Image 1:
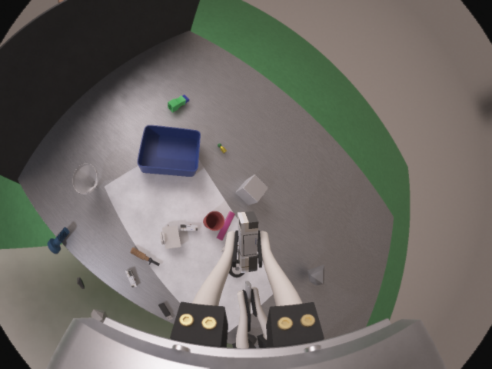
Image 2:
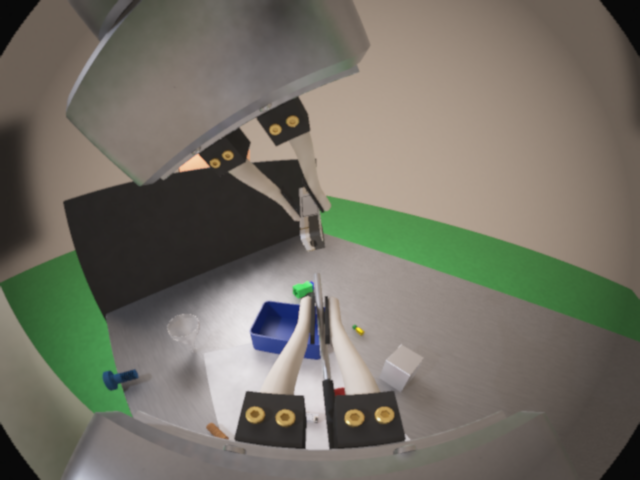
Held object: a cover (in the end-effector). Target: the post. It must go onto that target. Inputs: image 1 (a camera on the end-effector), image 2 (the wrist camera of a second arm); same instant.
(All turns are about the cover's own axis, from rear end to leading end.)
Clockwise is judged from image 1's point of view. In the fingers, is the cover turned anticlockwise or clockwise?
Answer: anticlockwise
